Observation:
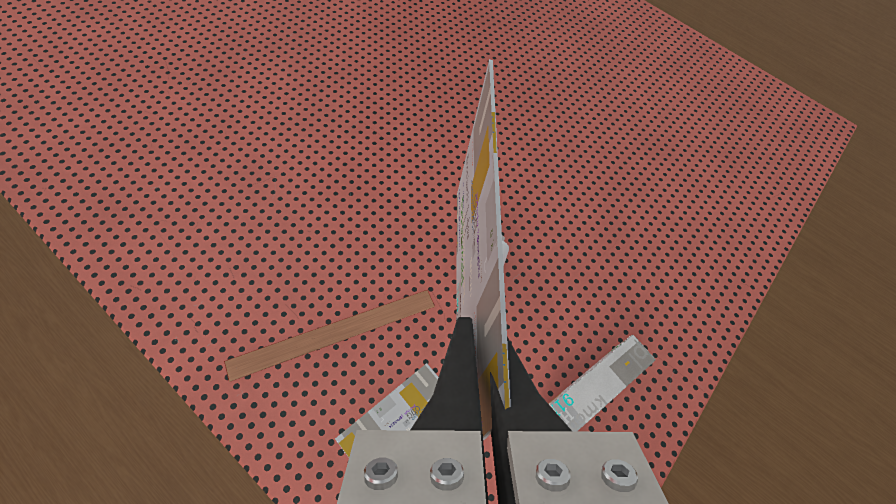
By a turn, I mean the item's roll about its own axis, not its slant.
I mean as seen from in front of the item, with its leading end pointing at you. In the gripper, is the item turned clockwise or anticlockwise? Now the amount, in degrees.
anticlockwise, 8 deg

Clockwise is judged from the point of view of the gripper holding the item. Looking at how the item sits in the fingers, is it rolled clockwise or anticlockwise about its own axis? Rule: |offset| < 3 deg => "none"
clockwise

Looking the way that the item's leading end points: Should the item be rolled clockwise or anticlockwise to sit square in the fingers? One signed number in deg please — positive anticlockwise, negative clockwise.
8
